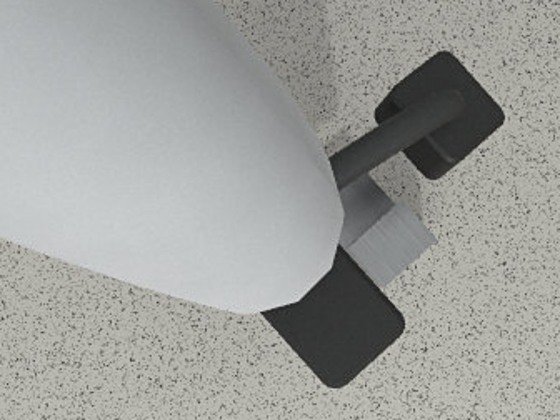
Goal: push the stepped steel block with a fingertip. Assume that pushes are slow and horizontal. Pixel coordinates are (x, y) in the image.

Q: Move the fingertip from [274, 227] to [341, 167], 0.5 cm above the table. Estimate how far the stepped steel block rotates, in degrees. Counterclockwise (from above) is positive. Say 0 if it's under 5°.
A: -41
